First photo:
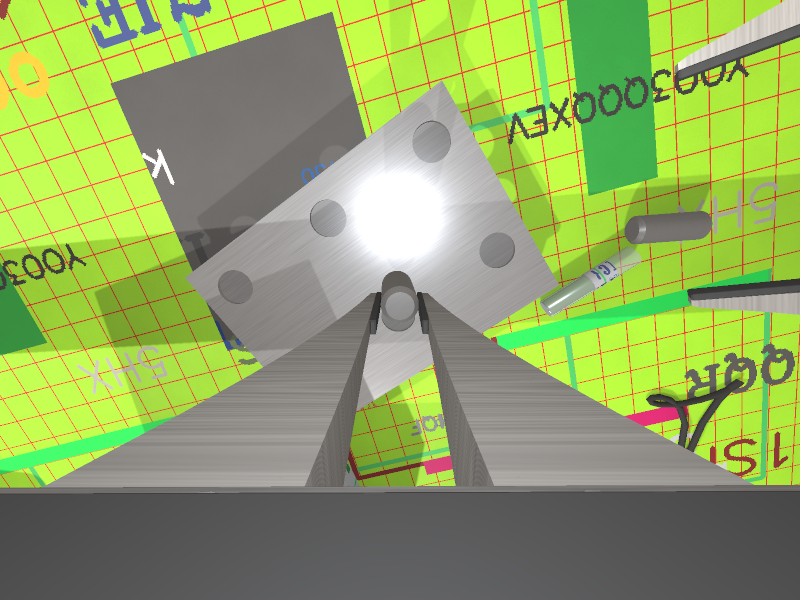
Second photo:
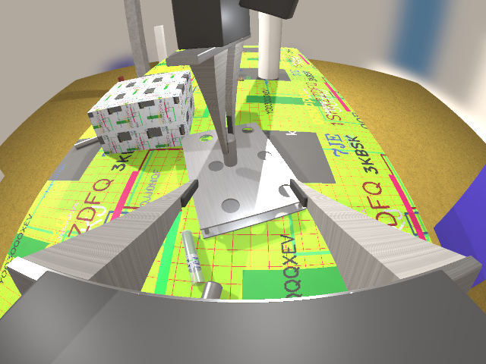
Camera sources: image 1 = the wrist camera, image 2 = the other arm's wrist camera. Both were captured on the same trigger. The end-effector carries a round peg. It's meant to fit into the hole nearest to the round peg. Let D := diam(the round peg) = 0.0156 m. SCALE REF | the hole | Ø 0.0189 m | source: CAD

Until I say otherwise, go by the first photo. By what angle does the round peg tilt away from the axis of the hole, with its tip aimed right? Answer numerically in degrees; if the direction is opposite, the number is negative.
-2

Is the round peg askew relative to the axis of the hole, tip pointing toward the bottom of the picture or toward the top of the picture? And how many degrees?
1° up

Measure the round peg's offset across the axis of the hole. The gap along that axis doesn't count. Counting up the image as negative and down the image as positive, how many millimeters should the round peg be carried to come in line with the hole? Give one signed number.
+19 mm

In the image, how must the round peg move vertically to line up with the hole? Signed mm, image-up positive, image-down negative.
-19 mm
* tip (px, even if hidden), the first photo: (396, 284)
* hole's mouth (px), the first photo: (398, 315)
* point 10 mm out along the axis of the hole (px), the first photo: (398, 321)
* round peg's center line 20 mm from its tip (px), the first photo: (398, 294)
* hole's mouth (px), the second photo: (216, 165)
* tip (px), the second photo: (230, 163)
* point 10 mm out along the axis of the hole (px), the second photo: (215, 159)
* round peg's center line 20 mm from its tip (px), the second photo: (229, 150)
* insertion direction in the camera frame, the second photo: [0.00, 0.69, 0.73]
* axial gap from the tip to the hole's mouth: 8 mm
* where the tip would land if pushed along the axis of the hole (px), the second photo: (231, 168)
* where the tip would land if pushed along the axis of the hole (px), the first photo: (396, 282)

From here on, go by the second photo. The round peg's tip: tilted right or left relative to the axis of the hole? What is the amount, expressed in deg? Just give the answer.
2° right

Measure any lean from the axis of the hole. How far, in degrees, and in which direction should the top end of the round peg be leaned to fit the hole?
2° to the right
